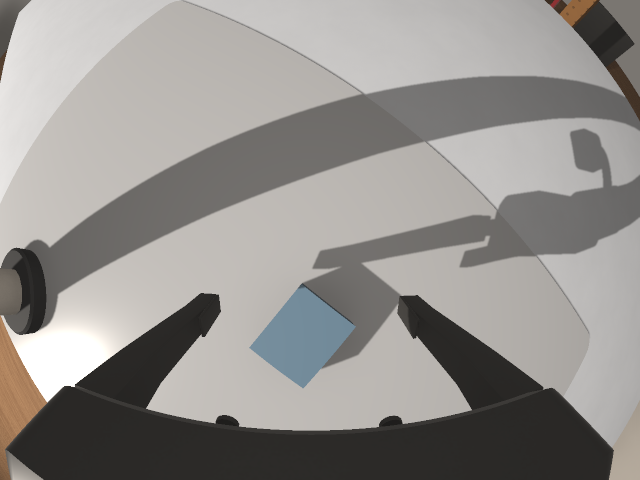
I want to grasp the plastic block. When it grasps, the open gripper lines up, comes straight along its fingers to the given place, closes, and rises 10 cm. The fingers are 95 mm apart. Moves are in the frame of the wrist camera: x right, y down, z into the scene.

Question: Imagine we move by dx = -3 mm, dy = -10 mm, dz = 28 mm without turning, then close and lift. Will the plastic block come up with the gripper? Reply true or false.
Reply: false
